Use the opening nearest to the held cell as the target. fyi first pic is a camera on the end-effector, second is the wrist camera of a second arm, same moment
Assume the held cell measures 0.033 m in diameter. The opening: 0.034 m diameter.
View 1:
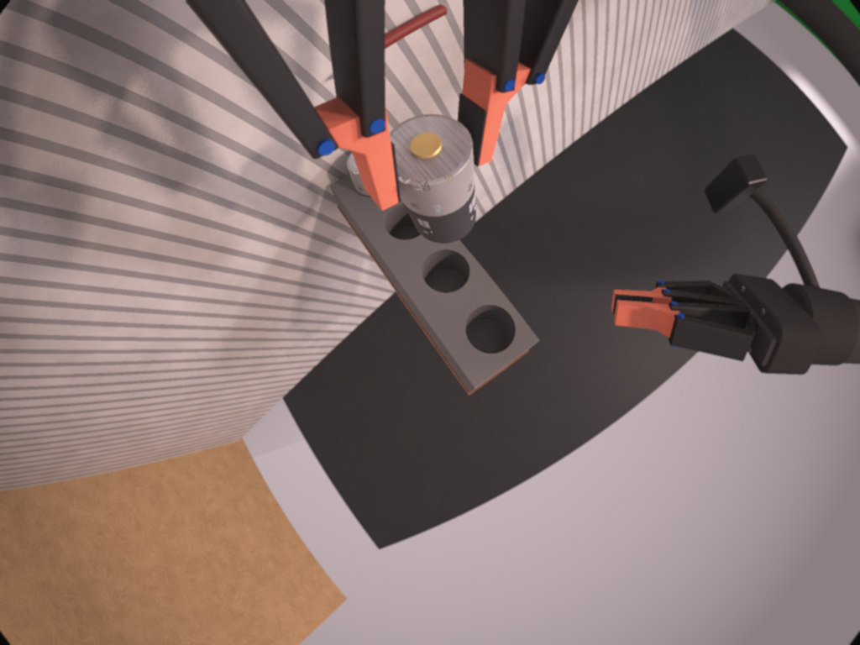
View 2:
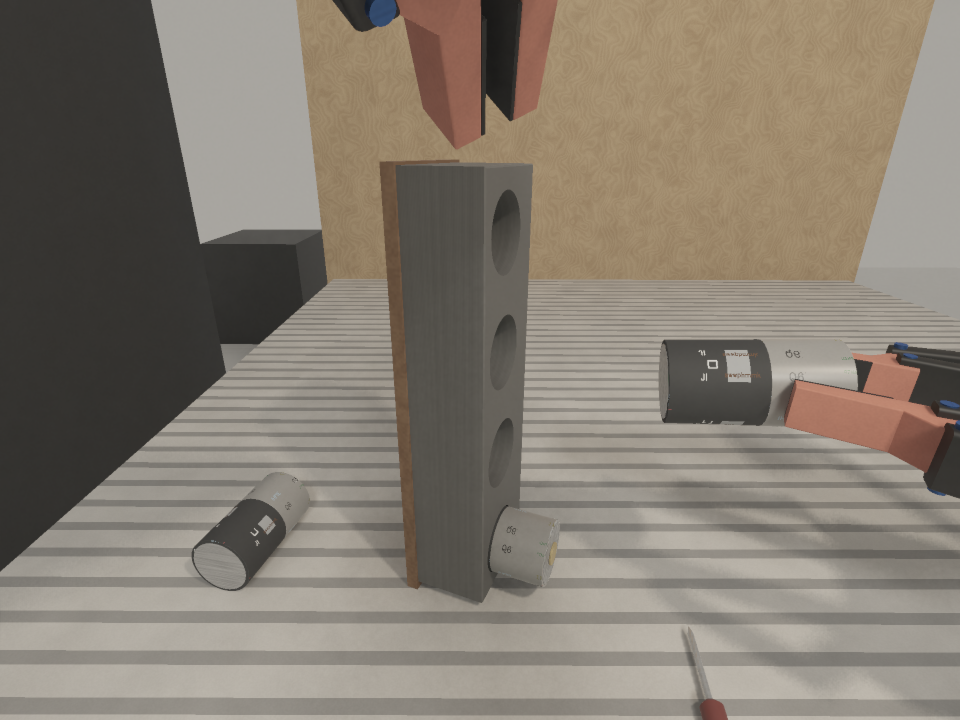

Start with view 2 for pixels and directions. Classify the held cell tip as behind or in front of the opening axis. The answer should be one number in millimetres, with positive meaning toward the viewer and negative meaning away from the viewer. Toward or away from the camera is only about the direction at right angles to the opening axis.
-1
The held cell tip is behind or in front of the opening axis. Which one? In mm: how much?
1 mm behind
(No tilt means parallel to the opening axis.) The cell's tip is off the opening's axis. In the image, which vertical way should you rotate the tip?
Up
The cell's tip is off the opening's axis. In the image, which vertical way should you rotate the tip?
Up
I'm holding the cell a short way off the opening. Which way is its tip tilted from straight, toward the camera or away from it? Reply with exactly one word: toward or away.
toward
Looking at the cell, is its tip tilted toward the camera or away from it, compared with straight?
toward
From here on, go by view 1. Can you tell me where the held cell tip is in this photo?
(444, 214)
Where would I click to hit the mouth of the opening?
(446, 270)
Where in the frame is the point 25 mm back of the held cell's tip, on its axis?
(438, 192)
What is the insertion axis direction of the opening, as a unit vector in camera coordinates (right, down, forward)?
[0.04, 0.27, 0.96]
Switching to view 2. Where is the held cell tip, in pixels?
(662, 381)
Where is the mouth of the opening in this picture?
(504, 352)
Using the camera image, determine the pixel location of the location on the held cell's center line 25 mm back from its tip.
(731, 382)
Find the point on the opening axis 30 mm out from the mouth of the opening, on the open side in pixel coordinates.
(570, 362)
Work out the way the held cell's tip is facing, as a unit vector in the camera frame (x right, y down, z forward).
[-0.97, -0.01, 0.22]
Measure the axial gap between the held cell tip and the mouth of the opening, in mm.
67
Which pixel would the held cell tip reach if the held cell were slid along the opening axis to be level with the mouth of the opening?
(503, 355)
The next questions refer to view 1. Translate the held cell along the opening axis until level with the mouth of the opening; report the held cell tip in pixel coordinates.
(444, 268)
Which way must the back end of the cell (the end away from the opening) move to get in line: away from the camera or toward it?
Away from the camera
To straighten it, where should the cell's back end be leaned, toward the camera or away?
It should be leaned away from the camera.
